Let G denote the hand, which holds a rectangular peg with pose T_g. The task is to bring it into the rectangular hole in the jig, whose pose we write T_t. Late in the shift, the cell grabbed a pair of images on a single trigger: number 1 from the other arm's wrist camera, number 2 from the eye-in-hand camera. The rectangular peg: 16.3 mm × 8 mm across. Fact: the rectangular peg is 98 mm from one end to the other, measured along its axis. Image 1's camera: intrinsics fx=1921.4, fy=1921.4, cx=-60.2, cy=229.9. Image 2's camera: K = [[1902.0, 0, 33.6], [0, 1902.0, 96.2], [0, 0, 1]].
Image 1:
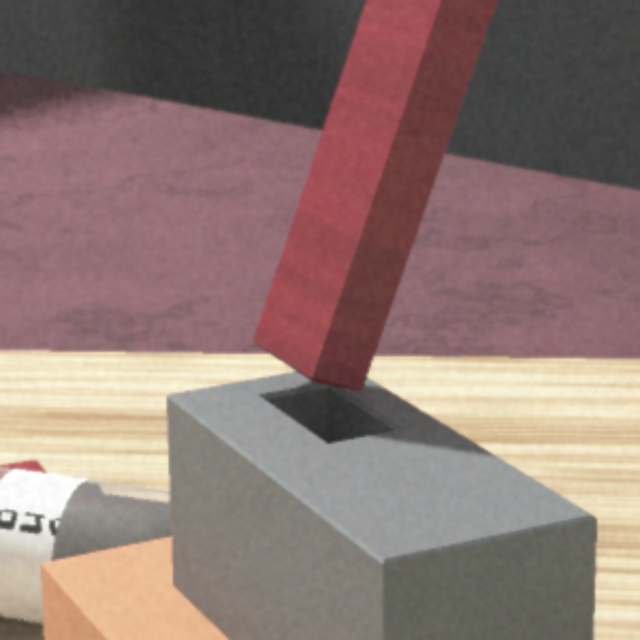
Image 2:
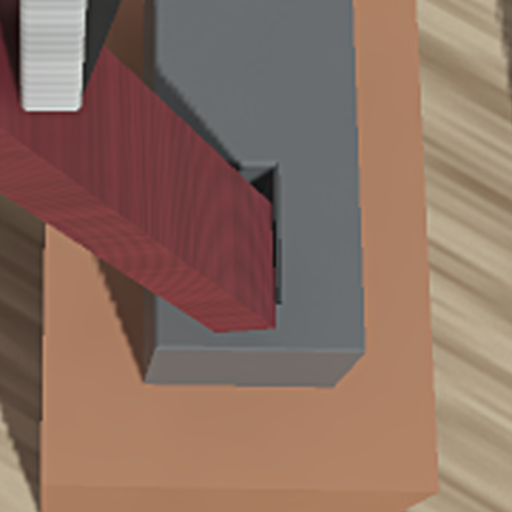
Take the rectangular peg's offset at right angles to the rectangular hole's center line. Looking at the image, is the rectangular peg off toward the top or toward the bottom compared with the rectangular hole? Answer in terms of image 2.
It's off toward the bottom of the image.

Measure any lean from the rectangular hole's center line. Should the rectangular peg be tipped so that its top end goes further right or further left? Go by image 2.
right
